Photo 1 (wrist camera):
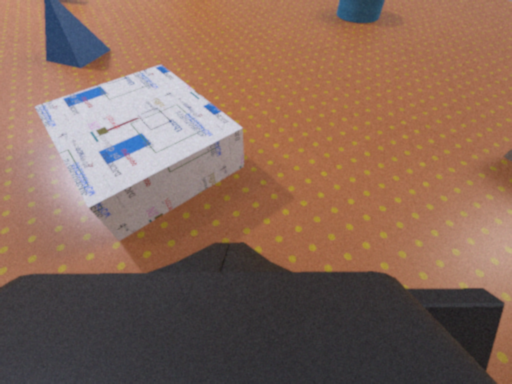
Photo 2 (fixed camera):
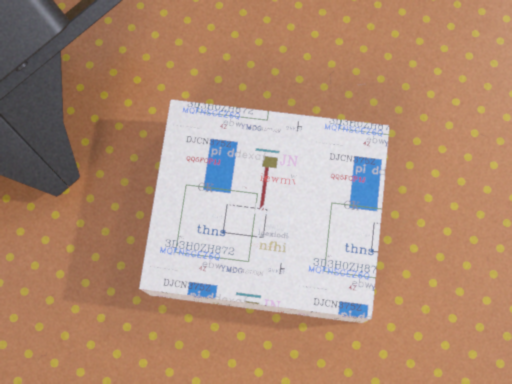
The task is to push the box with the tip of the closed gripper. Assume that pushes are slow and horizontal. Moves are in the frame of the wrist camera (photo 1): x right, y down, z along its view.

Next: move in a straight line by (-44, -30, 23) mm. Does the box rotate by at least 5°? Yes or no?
Yes

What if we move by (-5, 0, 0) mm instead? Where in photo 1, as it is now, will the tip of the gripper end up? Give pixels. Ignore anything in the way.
(217, 248)

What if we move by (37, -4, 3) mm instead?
(318, 236)

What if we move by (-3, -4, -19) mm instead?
(215, 247)

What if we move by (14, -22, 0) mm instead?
(263, 194)
